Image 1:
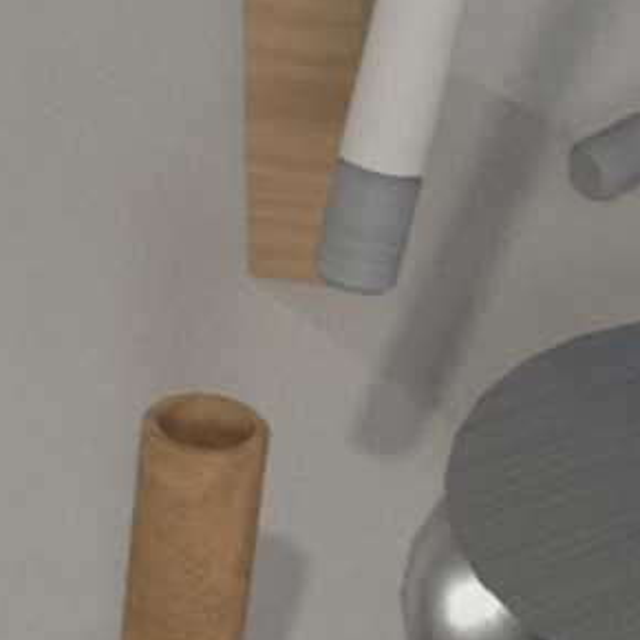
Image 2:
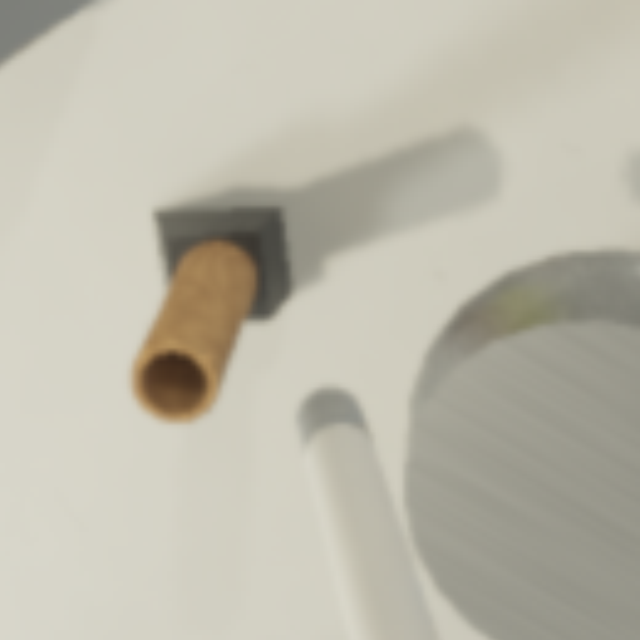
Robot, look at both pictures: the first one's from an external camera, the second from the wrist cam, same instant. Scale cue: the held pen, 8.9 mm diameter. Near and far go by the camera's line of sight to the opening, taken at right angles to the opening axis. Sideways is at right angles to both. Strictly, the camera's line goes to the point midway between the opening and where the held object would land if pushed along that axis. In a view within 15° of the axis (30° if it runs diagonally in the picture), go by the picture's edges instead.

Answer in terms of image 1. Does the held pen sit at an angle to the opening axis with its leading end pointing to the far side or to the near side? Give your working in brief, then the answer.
If it were straight, the held pen would be seen about 63° from end-on
It's seen about 73° from end-on
Its back end leans 73 - 63 = 10° to the far side, so its leading end points to the near side
Answer: Near side
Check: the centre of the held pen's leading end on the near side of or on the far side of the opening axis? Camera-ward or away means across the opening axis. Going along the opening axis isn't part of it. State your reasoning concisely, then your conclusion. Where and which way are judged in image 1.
Image 1: leading end at (351, 283), opening at (206, 423)
Image 2: leading end at (328, 414), opening at (174, 383)
Let g be the gap along the axis, d the offset away from image 1's camera, and s the offset to the right in image 1
s ≈ 12.7 mm
In image 1 it looks 16.0 mm out along the axis: 0.86 g + 0.51 d - 0.02 s = 16.0
In image 2 it looks -3.9 mm out along the axis: 0.44 g - 0.76 d + 0.49 s = -3.9
Solving: g = 8.2 mm, d = 18.1 mm
Answer: Far side
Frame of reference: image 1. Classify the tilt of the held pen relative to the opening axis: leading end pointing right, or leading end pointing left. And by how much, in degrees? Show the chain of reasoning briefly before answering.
Leading end at (351, 283)
20 mm back along its center line: (398, 95)
If it were straight, that would be at (377, 102)
The difference has a component of 21.0 px right
At about 10.14 px/mm, that's 21.0 / 10.14 = 2.1 mm
Its back end leans asin(2.1 / 20) = 6° that way, so its leading end points left
Answer: Left, 6°
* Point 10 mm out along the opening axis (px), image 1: (216, 334)
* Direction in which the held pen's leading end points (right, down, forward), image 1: [-0.21, 0.90, 0.37]
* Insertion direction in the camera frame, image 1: [-0.10, 0.84, 0.53]
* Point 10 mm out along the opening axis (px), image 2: (161, 413)
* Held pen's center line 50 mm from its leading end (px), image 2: (383, 602)
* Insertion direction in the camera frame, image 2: [-0.05, -0.49, 0.87]
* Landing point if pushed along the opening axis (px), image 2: (333, 389)
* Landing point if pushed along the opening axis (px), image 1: (341, 352)
